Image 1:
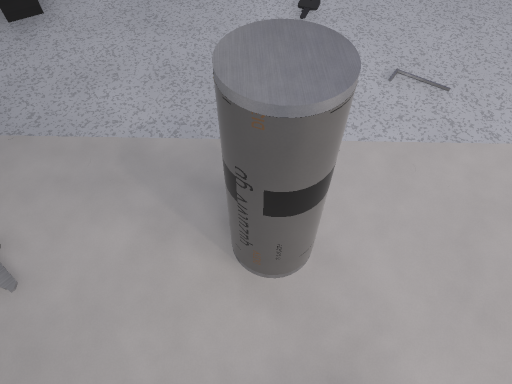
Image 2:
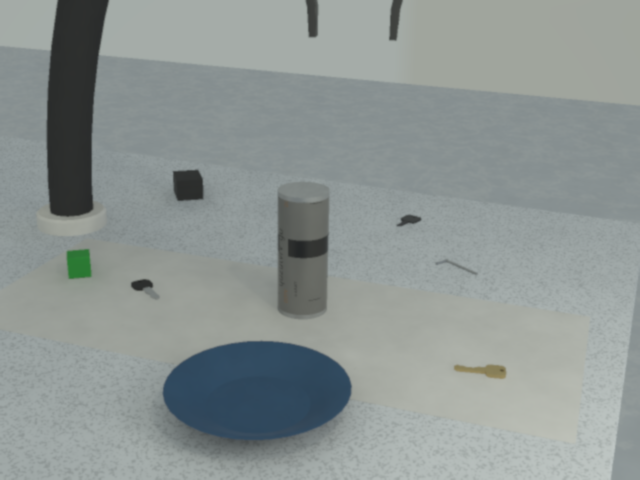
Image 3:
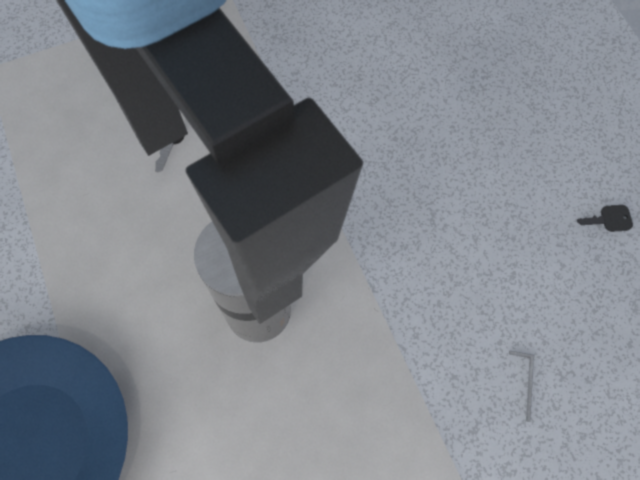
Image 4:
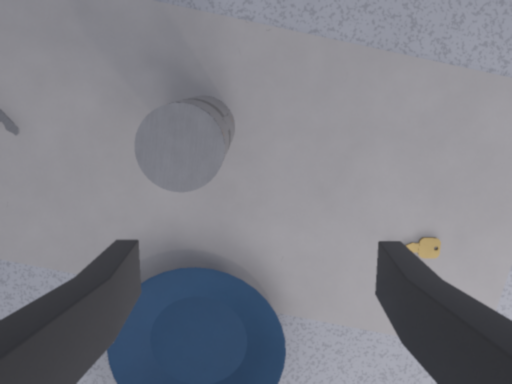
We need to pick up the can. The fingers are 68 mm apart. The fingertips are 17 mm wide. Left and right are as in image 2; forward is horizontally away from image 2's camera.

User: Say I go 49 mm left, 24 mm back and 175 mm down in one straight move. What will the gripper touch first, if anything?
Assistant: Nothing
